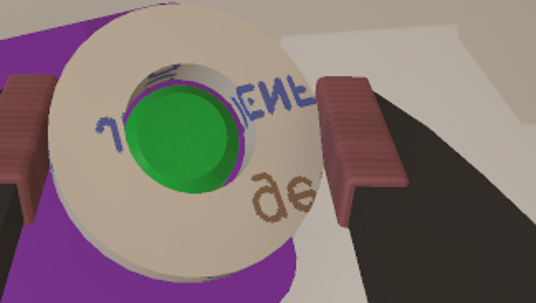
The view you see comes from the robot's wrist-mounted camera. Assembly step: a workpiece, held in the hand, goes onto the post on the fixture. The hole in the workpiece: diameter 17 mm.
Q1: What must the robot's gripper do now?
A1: Tilt the workpiece's rear end 5° left and 2° towards the camera, pivoting on its leading end. Shift the workpiece 1.1 mm away from the camera. Then slide it straight on.

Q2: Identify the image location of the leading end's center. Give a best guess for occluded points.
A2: (183, 138)

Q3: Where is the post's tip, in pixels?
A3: (182, 134)

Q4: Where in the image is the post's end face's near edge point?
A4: (171, 178)

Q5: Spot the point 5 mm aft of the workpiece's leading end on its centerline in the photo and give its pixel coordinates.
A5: (190, 126)

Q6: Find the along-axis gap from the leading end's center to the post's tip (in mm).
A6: 1.9 mm

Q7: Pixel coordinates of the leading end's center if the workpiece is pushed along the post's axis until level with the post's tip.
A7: (182, 142)

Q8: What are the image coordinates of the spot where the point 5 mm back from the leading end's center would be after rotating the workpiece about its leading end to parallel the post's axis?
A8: (186, 126)

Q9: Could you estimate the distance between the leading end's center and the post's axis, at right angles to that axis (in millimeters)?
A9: 1.1 mm
